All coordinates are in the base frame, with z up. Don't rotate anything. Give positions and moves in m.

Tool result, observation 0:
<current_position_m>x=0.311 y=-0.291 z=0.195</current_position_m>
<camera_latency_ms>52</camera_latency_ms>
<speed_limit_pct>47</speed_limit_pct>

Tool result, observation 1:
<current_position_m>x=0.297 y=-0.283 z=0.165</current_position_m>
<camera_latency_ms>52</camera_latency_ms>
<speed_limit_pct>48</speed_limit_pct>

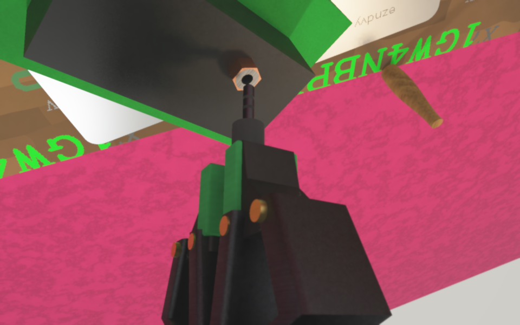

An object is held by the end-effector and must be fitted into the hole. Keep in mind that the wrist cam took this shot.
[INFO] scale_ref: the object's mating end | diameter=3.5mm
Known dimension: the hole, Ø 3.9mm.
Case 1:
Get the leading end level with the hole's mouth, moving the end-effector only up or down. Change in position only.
x=0.000 y=0.000 z=-0.004
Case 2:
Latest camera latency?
52 ms
